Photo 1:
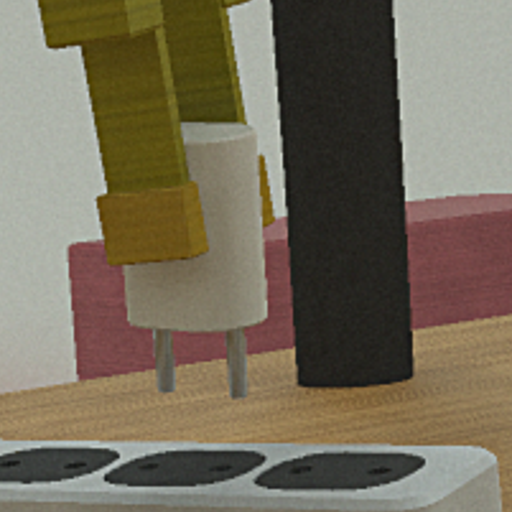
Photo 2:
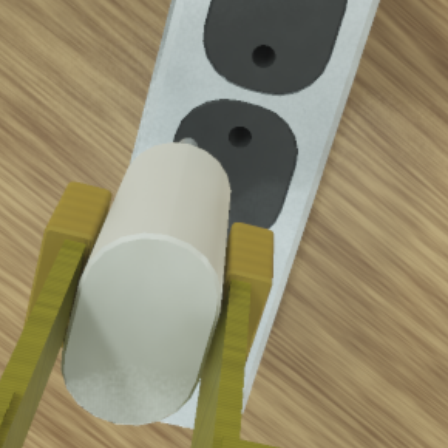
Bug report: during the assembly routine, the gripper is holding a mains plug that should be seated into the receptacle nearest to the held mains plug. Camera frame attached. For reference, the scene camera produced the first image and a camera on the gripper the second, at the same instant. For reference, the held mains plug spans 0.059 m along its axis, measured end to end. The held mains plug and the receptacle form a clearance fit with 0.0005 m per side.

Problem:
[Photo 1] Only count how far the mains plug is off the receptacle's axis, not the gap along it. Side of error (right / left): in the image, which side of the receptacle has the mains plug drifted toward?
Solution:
Right
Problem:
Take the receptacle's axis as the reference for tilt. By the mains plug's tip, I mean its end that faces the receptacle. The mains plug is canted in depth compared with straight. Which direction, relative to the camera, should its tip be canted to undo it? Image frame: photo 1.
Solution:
Toward the camera
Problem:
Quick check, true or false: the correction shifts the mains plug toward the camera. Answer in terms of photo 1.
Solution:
True
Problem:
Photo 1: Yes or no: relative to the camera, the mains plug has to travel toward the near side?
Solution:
Yes
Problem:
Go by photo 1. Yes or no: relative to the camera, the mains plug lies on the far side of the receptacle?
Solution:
Yes
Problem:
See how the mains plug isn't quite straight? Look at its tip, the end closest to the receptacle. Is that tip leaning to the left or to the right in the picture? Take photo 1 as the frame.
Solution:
Left
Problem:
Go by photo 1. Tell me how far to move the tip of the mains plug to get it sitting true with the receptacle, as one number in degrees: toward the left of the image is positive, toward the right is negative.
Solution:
-3°
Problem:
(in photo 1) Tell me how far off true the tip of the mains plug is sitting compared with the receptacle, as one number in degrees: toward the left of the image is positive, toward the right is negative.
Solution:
3°
